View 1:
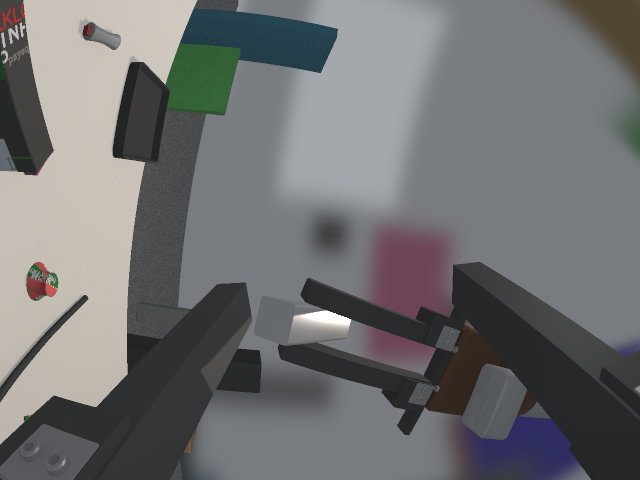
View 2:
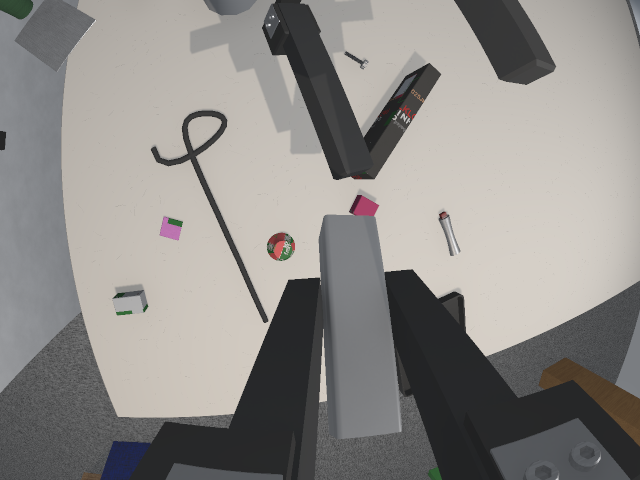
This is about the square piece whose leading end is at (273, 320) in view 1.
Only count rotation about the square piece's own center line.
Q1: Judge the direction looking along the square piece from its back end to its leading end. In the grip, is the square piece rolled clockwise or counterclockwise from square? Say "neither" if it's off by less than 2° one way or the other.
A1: clockwise

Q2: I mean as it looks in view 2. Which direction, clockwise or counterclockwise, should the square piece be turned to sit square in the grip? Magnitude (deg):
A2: 11° counterclockwise
